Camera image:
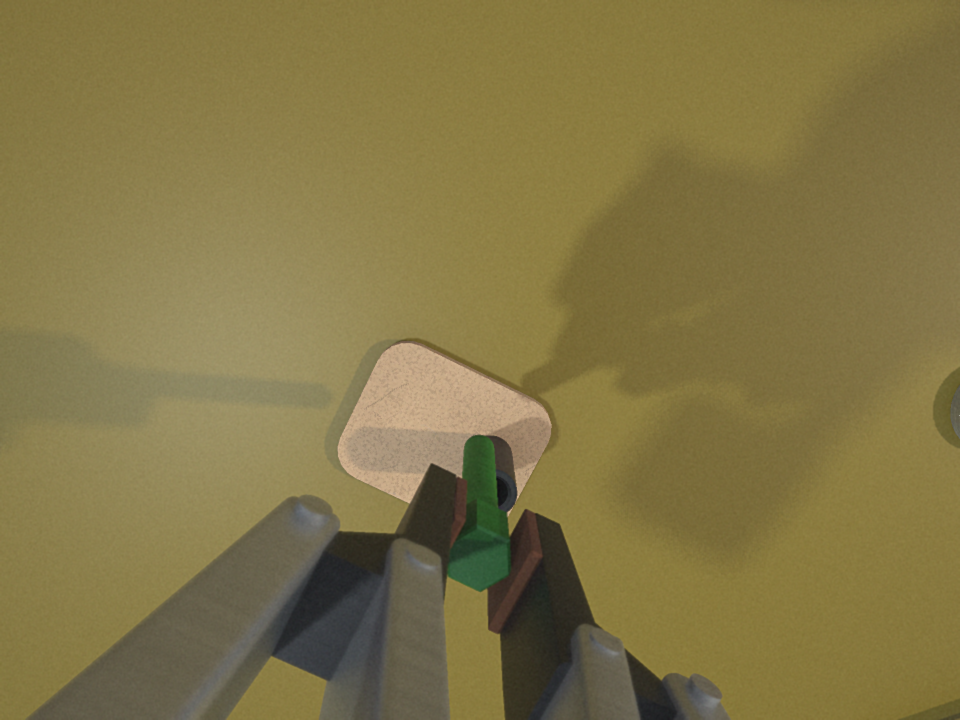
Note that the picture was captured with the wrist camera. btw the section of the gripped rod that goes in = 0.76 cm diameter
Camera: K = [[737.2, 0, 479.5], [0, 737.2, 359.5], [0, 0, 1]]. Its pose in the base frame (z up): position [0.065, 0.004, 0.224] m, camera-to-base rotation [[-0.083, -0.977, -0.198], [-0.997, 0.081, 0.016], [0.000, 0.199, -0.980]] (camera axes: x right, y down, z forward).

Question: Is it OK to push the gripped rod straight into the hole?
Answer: No. Move the gripped rod 3.0 mm right and 13.9 mm away from the camera. Then push it straight in.
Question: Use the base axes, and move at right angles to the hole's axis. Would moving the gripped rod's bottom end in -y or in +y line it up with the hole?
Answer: -y
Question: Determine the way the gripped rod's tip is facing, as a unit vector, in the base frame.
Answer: [0.00, 0.00, -1.00]
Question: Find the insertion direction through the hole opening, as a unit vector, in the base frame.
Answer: [0.00, 0.00, -1.00]
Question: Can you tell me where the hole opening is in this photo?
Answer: (491, 493)
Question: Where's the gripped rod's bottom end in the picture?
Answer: (479, 448)
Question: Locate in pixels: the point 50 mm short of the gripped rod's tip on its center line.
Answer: (478, 534)
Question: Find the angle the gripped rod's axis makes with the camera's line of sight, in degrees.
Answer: 18°
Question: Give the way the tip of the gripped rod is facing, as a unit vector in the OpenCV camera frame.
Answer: [0.00, -0.20, 0.98]
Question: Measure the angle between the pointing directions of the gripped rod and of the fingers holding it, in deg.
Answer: 0°
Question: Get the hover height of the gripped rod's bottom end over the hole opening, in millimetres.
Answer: 4.6 mm
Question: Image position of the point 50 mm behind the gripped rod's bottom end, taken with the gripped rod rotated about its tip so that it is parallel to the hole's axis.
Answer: (478, 534)
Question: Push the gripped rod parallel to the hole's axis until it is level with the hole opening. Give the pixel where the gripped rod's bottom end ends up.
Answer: (479, 442)
